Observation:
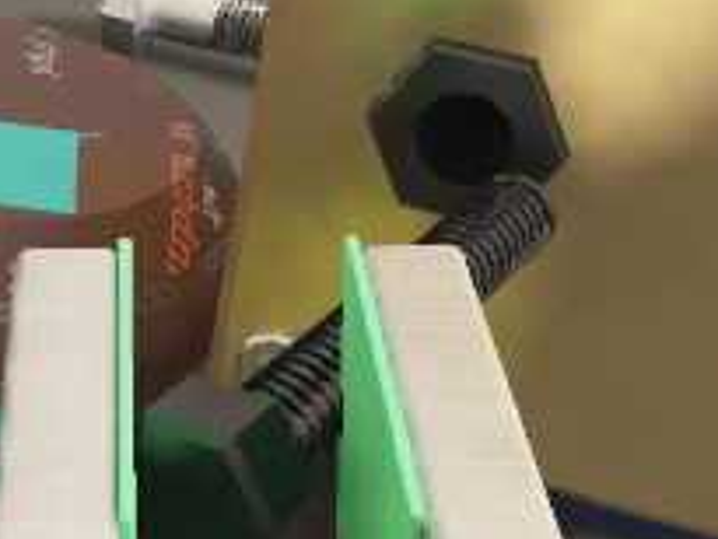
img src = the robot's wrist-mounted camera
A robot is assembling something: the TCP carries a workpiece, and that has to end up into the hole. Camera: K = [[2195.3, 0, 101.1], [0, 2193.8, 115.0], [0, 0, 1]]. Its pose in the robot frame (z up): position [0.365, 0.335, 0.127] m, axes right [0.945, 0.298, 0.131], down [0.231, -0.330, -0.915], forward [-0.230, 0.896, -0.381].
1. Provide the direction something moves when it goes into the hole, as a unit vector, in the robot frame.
[0.00, 1.00, 0.00]
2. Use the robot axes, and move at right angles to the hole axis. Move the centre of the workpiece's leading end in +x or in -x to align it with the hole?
-x
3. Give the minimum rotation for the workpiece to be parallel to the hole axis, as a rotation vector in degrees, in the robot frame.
[-4, 0, 15]
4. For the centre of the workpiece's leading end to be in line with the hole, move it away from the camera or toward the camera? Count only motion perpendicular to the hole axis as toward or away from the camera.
Toward
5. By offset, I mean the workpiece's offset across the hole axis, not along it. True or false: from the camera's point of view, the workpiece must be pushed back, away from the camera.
False
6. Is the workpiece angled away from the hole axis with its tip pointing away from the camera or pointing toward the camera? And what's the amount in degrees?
6° toward
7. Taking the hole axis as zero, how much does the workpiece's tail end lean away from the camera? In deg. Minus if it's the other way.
6
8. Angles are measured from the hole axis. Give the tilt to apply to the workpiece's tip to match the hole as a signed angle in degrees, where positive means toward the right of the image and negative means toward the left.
-15°
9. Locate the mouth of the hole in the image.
x=464, y=139
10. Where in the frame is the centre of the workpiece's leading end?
x=517, y=211
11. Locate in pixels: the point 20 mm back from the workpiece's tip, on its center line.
x=389, y=324
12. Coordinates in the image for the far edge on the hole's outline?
x=447, y=182
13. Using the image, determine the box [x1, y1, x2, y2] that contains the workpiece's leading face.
[479, 172, 557, 250]
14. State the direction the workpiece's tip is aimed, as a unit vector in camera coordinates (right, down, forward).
[0.54, -0.31, 0.78]
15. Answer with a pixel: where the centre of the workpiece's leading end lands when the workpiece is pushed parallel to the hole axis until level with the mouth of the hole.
x=526, y=187
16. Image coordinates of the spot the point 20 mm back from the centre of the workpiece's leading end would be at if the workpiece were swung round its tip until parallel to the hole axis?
x=475, y=333
